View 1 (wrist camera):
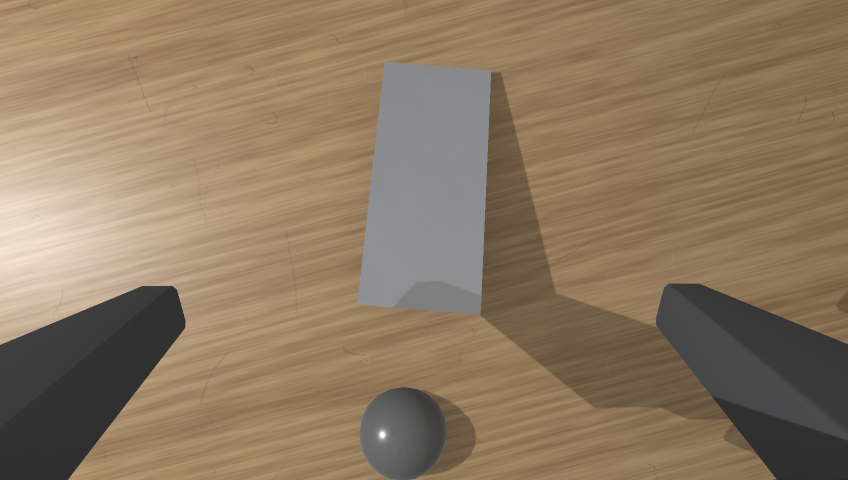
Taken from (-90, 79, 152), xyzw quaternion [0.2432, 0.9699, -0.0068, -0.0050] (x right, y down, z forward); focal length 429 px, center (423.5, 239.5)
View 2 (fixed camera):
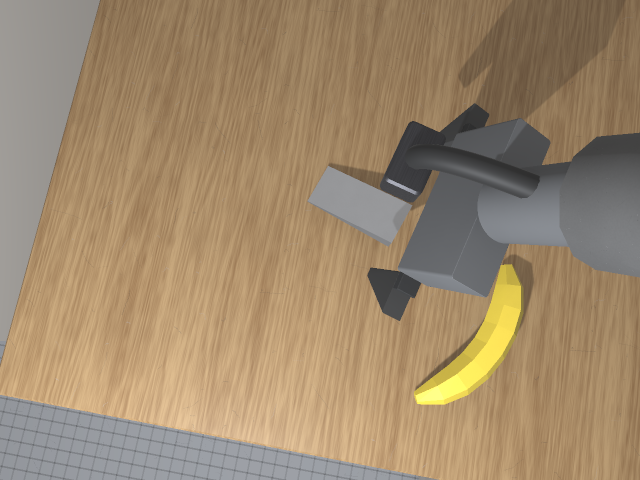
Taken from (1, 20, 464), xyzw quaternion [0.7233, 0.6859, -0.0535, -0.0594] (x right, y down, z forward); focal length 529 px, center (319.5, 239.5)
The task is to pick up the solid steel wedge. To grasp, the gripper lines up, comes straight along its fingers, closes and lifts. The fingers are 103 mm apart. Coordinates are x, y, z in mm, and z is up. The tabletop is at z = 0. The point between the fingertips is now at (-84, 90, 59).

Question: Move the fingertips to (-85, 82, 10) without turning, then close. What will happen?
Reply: It's held firmly, and lifts cleanly.

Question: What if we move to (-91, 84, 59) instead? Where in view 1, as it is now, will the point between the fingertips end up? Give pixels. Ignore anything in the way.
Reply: (438, 262)

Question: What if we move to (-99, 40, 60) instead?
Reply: (371, 66)
